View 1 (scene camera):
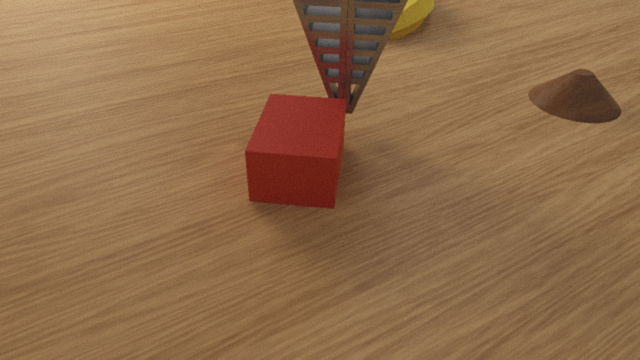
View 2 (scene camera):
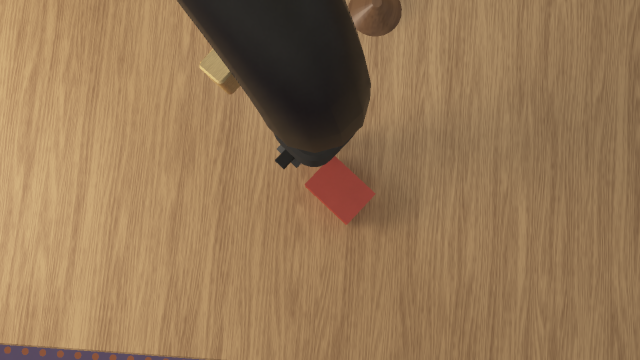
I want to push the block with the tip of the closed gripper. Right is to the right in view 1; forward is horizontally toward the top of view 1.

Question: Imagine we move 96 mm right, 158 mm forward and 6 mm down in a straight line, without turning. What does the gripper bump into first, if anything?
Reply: Nothing
